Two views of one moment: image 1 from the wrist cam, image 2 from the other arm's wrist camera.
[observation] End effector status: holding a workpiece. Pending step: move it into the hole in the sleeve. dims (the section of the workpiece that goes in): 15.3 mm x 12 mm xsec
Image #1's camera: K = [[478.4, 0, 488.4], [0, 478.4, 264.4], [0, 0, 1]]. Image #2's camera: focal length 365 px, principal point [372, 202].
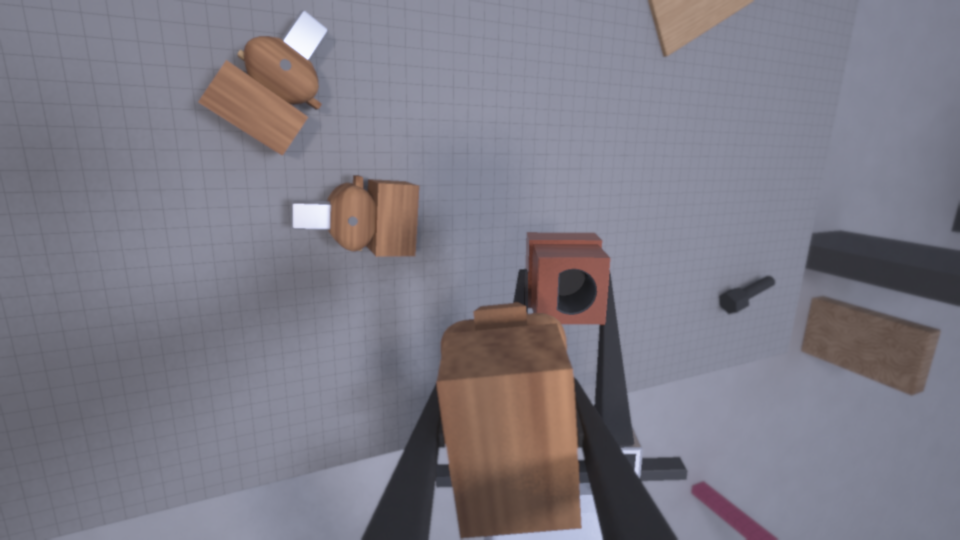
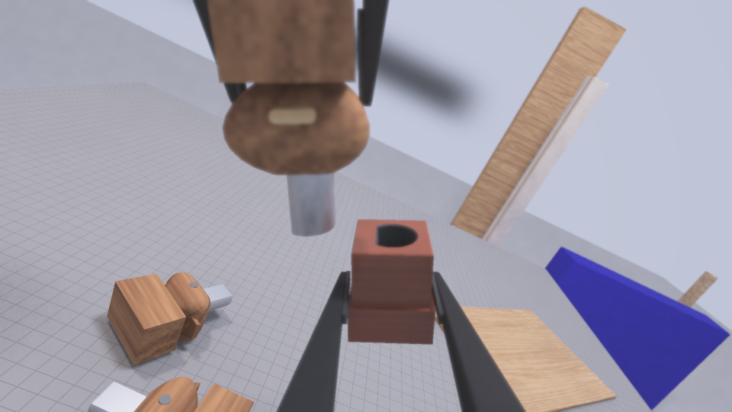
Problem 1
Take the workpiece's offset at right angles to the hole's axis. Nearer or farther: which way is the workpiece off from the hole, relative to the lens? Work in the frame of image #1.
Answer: Farther

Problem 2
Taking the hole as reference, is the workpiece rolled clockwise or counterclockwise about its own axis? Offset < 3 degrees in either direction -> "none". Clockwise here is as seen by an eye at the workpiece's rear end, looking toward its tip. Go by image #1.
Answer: counterclockwise

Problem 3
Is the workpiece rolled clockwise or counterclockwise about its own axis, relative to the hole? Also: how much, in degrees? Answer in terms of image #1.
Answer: counterclockwise, 6.1 degrees
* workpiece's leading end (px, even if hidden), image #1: [502, 331]
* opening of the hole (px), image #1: [572, 292]
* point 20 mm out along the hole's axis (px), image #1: [583, 314]
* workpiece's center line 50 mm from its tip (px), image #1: [510, 420]
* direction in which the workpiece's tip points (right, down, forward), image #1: [-0.01, -0.29, 0.96]
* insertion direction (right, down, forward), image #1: [-0.01, -0.29, 0.96]
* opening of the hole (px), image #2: [392, 235]
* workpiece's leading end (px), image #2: [310, 225]
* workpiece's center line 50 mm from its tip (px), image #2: [297, 37]
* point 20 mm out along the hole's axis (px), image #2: [393, 176]
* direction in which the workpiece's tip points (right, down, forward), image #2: [0.00, 0.93, 0.37]
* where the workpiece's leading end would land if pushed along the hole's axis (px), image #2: [311, 250]
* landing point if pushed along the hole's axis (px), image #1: [502, 321]

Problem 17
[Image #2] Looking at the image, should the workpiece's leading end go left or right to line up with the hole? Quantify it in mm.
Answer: right, 25.2 mm

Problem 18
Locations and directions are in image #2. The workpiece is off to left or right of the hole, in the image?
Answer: Left
